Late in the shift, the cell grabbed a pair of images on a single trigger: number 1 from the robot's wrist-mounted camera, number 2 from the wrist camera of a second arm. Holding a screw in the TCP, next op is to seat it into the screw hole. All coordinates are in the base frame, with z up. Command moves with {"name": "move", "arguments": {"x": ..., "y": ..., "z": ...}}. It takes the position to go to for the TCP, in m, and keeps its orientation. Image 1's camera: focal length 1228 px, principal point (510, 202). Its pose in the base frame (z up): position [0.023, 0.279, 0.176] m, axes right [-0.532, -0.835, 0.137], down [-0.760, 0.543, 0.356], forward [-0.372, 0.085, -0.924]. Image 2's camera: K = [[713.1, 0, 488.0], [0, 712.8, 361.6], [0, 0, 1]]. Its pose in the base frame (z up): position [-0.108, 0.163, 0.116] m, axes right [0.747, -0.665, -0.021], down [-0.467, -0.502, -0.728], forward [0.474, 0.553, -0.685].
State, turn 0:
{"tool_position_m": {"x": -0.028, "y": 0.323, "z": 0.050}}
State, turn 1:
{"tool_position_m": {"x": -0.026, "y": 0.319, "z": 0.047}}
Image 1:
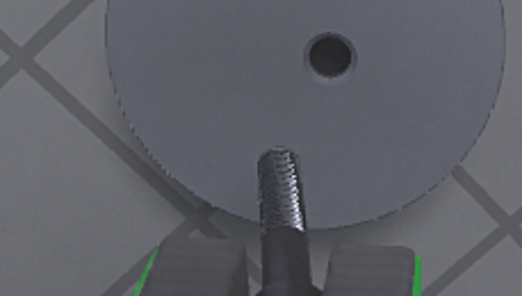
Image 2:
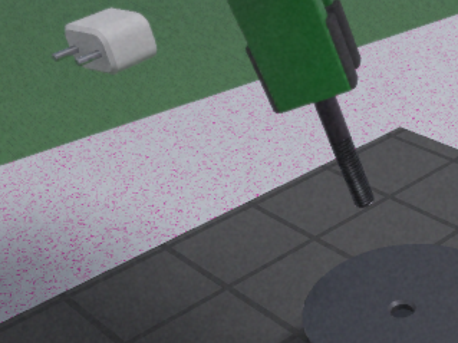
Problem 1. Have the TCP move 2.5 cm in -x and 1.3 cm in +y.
{"name": "move", "arguments": {"x": -0.051, "y": 0.332, "z": 0.047}}

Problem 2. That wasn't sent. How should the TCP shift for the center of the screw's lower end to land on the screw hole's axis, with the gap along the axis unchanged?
{"name": "move", "arguments": {"x": -0.025, "y": 0.309, "z": 0.047}}

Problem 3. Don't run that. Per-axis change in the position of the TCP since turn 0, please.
{"x": 0.002, "y": -0.004, "z": -0.003}
